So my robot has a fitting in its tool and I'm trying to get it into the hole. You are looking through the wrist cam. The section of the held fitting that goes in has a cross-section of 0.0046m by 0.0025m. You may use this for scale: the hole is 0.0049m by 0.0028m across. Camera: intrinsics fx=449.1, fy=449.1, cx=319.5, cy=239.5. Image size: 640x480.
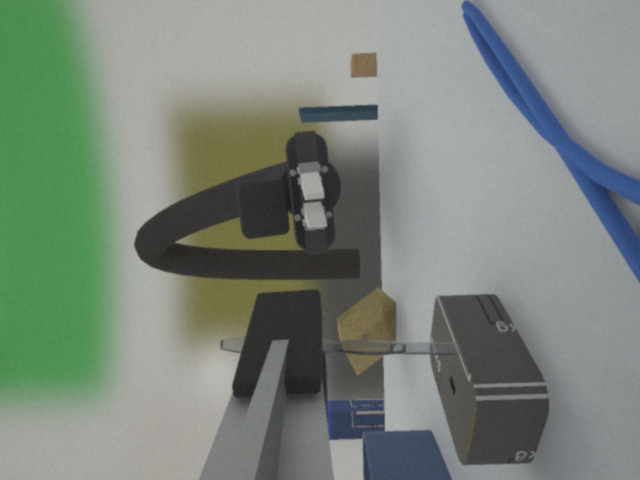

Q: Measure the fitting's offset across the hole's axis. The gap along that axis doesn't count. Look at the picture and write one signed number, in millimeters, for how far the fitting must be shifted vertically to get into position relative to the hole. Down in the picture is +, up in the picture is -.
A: +9 mm
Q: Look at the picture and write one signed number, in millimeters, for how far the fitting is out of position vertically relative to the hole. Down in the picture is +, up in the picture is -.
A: -9 mm
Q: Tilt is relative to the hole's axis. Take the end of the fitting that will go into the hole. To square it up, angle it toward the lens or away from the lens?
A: Toward the lens
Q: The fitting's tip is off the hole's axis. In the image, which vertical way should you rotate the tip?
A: Up
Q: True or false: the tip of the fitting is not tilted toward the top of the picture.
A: True
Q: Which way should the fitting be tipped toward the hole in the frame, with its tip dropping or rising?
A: rising
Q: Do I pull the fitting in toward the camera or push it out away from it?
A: Push it out away from the camera, 24 mm.
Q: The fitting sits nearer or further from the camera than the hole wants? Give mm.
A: Nearer, 24 mm.
